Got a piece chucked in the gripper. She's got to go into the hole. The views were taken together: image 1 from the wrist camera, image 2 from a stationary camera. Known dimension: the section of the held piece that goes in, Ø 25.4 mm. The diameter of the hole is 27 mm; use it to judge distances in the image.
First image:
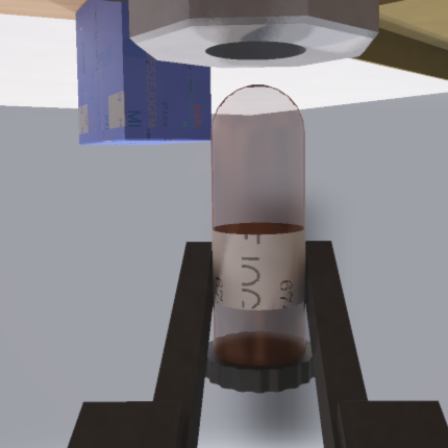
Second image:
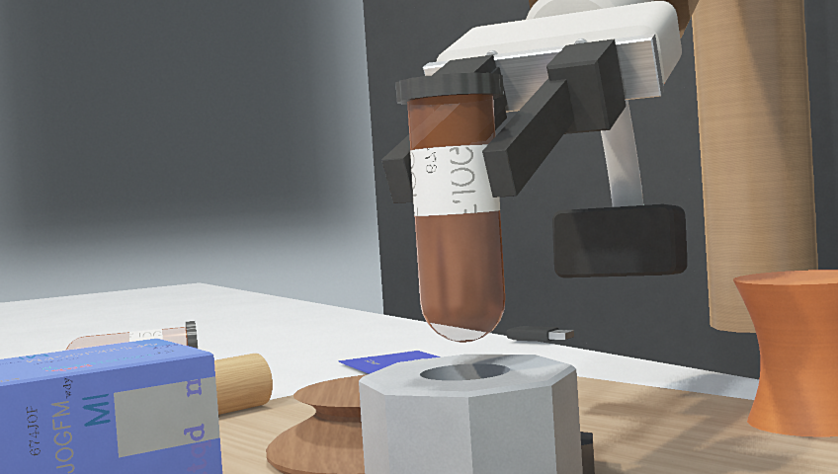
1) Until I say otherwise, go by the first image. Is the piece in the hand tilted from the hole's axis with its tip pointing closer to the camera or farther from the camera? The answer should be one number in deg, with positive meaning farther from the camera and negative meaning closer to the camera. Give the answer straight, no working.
0
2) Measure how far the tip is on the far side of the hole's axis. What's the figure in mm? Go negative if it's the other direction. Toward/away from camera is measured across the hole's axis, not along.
-1
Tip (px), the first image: (257, 85)
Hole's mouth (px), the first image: (255, 51)
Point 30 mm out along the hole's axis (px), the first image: (256, 163)
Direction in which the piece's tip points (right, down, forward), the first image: [-0.01, -1.00, -0.08]
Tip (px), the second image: (465, 341)
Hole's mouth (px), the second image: (464, 371)
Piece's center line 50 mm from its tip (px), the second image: (454, 173)
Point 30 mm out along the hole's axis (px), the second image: (458, 271)
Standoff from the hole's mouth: 9 mm
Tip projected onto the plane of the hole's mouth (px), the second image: (467, 371)
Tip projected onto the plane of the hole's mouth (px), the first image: (257, 50)
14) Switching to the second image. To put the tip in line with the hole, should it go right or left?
Left
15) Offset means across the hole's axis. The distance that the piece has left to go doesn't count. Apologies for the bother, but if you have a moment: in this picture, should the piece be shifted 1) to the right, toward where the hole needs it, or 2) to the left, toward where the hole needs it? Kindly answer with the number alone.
2
